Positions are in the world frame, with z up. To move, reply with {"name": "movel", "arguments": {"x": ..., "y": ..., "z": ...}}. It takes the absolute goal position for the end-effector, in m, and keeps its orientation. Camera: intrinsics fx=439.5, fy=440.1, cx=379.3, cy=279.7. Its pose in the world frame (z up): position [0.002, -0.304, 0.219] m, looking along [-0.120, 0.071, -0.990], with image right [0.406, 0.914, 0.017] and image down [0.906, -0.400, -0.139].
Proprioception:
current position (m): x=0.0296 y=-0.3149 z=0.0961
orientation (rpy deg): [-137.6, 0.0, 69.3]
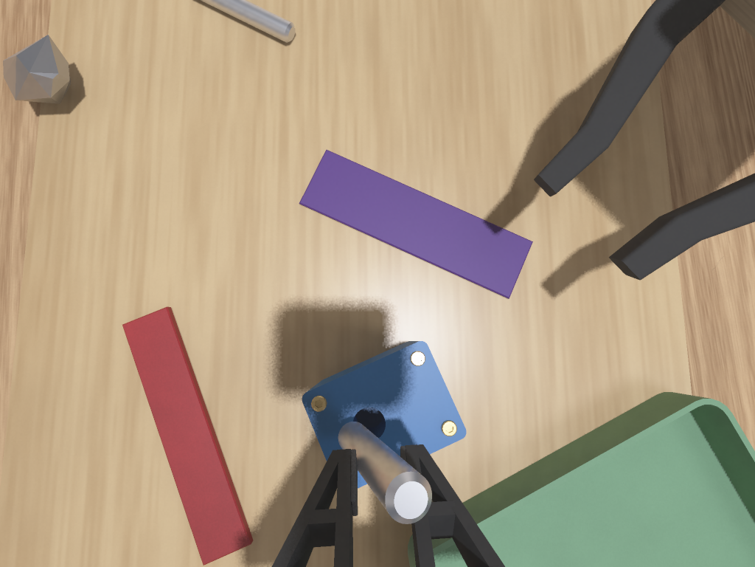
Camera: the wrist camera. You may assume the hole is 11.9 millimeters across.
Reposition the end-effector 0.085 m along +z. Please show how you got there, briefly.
Now at x=0.0296 y=-0.3149 z=0.0961
Move by x=0.0000 y=0.0000 z=0.0850
x: 0.0296 + 0.0000 = 0.0296
y: -0.3149 + 0.0000 = -0.3149
z: 0.0961 + 0.0850 = 0.1811
Answer: {"name": "movel", "arguments": {"x": 0.0296, "y": -0.3149, "z": 0.1811}}
